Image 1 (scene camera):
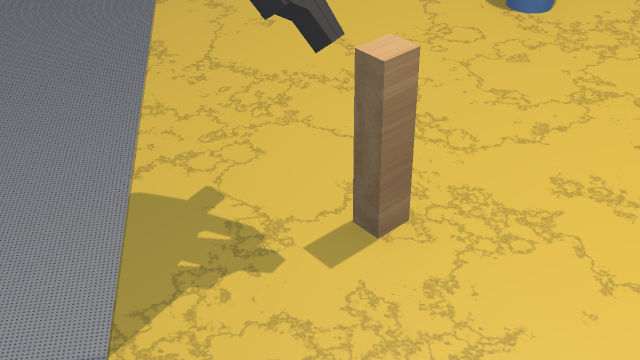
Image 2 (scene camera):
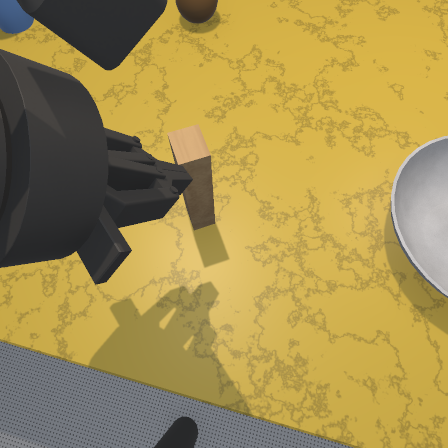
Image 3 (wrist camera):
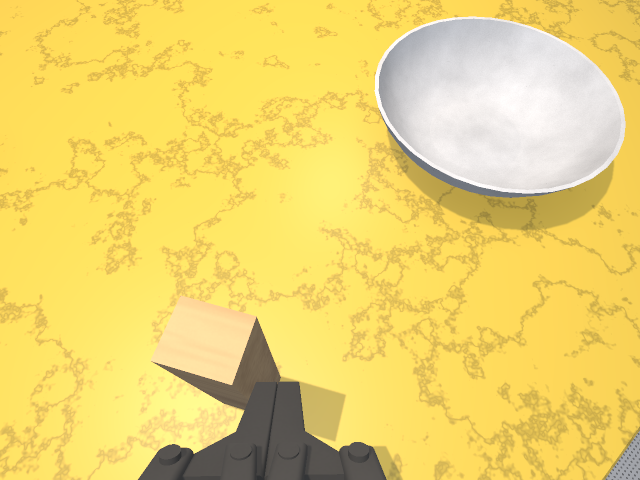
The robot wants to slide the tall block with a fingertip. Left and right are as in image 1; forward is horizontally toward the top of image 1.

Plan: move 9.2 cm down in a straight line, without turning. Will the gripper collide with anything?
No
